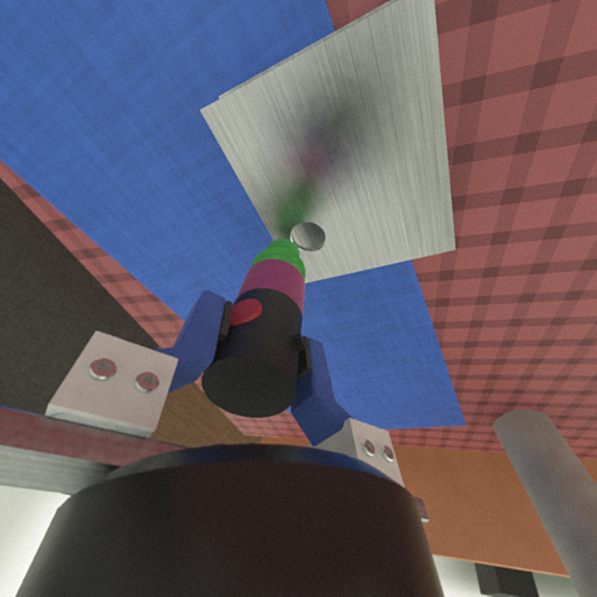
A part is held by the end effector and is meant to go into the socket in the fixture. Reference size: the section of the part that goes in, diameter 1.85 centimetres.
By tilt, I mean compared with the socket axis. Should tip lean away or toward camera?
toward
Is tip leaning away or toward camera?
away
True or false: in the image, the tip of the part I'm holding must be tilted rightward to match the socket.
True
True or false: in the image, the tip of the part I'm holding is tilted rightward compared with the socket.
False
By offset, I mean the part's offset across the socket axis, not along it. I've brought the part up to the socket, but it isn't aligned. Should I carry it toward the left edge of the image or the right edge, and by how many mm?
The right edge, 11.1 mm
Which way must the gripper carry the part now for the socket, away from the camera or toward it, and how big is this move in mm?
Toward the camera, 6.8 mm.
